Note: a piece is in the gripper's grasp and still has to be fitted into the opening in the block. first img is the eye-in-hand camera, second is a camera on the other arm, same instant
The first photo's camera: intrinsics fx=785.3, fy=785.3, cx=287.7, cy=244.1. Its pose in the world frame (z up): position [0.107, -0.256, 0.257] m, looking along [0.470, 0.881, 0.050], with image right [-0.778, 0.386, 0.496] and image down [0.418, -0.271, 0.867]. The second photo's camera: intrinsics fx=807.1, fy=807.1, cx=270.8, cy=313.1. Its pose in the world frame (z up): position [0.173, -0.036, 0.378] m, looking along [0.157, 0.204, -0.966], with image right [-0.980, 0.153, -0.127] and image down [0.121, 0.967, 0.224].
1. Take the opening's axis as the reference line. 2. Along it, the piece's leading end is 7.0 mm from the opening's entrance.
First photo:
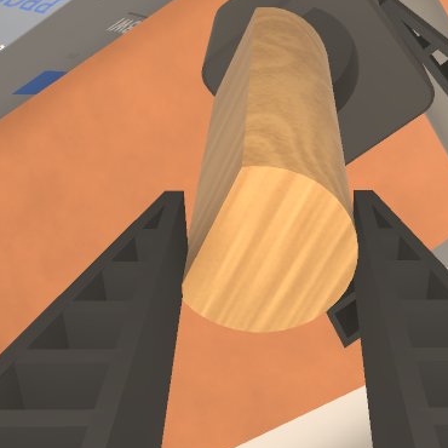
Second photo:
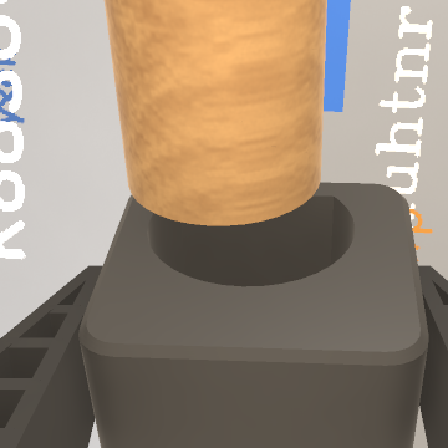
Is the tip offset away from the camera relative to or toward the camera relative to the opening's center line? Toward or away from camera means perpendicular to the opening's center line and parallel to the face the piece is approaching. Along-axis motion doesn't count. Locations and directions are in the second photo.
away

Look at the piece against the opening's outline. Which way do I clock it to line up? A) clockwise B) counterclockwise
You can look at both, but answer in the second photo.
A

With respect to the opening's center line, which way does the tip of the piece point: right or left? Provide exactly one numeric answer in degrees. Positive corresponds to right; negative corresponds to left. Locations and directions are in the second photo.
0.0

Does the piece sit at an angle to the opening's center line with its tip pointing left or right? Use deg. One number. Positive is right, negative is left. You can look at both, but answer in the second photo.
0.0
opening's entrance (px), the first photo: (295, 69)
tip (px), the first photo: (266, 69)
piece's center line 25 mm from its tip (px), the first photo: (265, 99)
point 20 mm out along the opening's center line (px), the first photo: (296, 91)
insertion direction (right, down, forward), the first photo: [-0.01, -0.53, 0.85]
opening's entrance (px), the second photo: (251, 225)
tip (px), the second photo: (224, 174)
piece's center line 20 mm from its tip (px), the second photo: (220, 77)
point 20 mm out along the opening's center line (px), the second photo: (248, 130)
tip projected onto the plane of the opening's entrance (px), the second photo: (226, 205)
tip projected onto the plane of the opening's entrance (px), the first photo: (267, 61)
